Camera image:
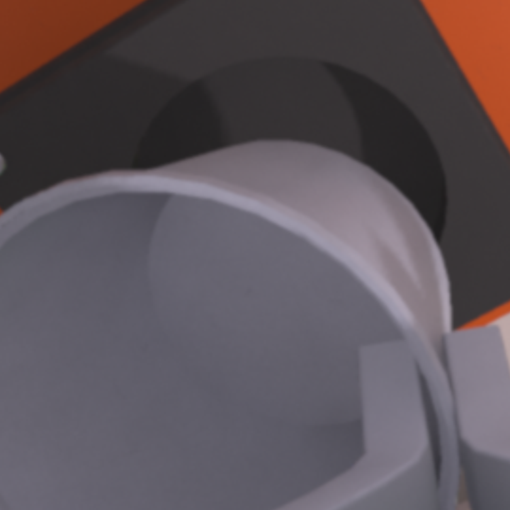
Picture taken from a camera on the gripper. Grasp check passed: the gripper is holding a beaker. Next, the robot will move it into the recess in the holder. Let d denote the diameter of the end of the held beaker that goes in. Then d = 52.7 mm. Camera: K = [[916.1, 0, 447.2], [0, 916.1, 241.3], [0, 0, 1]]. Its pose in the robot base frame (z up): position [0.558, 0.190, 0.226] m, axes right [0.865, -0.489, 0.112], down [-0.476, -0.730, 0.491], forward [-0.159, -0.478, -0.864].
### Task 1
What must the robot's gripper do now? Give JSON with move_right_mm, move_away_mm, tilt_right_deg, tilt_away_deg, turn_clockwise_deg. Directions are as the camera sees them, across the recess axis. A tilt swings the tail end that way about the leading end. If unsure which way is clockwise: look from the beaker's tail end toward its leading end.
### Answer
{"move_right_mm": -1.4, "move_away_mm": -6.4, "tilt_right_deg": 17, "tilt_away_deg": 5, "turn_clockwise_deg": 0}
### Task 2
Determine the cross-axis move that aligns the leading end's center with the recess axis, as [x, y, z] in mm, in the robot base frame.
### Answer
[2.8, 5.9, 0.0]
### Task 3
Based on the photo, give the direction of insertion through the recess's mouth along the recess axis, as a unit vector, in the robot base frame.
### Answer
[0.00, 0.00, -1.00]
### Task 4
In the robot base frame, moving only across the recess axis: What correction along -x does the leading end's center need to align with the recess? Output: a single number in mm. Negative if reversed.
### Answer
-3
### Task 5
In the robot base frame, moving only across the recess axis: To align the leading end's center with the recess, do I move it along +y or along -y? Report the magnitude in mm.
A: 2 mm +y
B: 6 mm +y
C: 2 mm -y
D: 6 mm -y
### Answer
B
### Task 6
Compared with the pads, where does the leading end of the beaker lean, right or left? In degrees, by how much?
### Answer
right, 14.9°
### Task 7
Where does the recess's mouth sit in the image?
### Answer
(291, 208)
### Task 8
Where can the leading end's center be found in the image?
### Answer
(294, 292)
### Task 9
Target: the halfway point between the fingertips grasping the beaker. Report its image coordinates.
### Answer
(432, 364)
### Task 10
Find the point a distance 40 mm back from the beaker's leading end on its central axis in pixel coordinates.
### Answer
(194, 427)
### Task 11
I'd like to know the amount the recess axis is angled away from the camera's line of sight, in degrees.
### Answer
27.4°
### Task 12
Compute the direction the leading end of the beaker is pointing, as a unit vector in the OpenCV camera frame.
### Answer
[0.17, -0.38, 0.91]
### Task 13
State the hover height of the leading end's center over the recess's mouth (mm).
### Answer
18 mm
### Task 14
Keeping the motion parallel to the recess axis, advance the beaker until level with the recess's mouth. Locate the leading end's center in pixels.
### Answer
(297, 239)
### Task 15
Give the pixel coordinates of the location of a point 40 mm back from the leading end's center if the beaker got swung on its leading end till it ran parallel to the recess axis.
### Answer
(284, 459)
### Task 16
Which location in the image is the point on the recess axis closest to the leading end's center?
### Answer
(288, 259)
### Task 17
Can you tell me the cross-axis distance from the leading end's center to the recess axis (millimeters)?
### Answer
7 mm
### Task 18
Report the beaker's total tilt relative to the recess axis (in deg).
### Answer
17.4°
